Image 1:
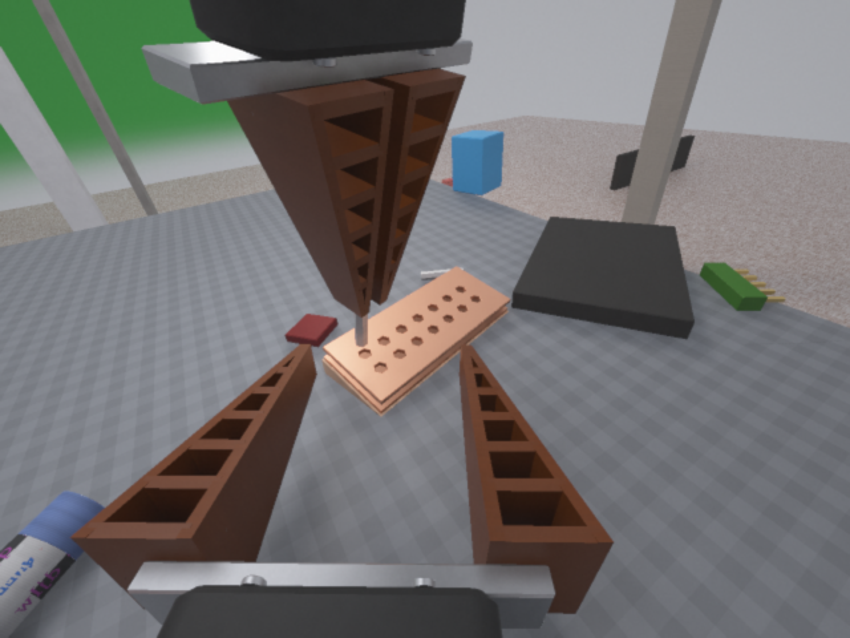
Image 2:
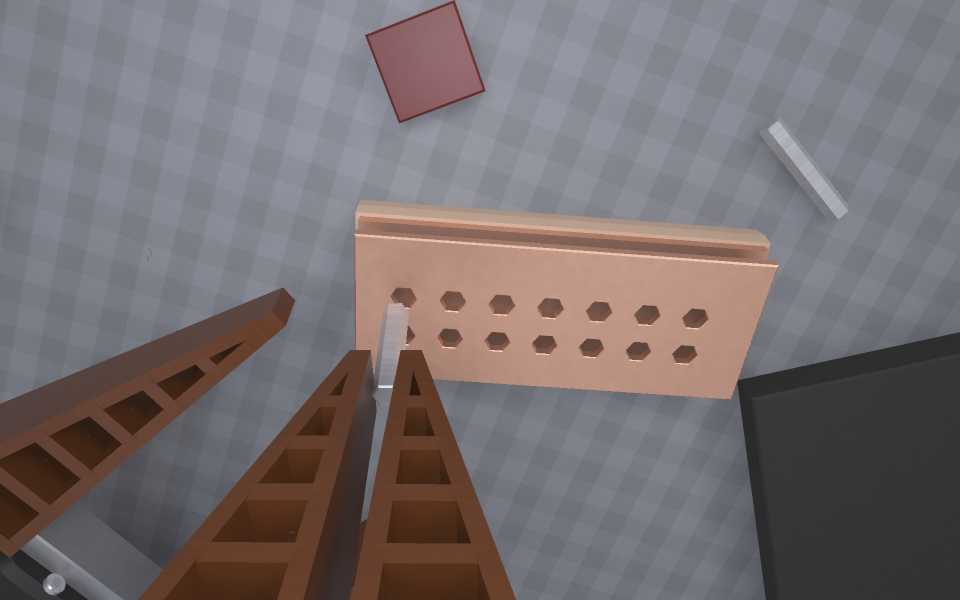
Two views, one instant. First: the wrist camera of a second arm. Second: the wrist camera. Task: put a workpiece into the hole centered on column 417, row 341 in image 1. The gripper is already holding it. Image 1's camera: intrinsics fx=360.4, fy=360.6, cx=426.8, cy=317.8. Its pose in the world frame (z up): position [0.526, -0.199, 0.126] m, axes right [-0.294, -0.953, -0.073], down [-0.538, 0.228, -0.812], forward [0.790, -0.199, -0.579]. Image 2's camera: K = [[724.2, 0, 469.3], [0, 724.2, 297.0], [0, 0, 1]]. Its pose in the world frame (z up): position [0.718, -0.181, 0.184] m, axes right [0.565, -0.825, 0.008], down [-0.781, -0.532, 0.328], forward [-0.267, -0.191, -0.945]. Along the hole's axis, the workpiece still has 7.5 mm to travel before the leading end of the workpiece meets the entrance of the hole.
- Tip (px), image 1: (361, 343)
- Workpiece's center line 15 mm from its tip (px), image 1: (361, 319)
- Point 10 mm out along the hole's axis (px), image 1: (418, 327)
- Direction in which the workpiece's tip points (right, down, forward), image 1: [-0.11, 0.73, 0.68]
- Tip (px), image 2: (396, 311)
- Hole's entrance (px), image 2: (497, 341)
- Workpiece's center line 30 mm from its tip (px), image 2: (386, 393)
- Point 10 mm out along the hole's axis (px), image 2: (498, 366)
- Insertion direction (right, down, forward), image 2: [0.01, -0.54, 0.84]
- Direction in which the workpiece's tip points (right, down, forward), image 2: [-0.02, -0.53, 0.85]
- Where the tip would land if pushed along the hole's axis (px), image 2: (399, 294)
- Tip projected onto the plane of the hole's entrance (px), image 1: (361, 353)
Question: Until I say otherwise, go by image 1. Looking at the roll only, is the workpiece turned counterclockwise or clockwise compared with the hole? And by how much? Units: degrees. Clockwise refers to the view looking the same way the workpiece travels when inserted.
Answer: Counterclockwise, 4.7°
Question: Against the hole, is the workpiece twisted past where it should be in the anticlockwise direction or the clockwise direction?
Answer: anticlockwise
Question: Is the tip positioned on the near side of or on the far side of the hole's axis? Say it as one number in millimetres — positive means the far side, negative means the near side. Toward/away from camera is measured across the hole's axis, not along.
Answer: -9.1
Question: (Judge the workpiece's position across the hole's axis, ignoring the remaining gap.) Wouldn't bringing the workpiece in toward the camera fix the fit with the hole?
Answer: No
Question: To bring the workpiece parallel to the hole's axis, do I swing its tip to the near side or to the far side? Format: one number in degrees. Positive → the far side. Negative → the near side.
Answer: 1.5
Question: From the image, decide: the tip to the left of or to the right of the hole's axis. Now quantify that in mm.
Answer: Left, 26.6 mm
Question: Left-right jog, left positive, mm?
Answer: -26.6 mm
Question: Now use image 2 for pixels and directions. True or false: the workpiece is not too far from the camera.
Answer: True
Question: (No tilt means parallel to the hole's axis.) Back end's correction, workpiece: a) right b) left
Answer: b
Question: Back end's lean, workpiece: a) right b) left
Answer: a
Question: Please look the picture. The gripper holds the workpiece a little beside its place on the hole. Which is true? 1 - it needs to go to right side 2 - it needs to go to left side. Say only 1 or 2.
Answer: 1
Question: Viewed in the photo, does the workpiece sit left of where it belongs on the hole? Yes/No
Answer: Yes
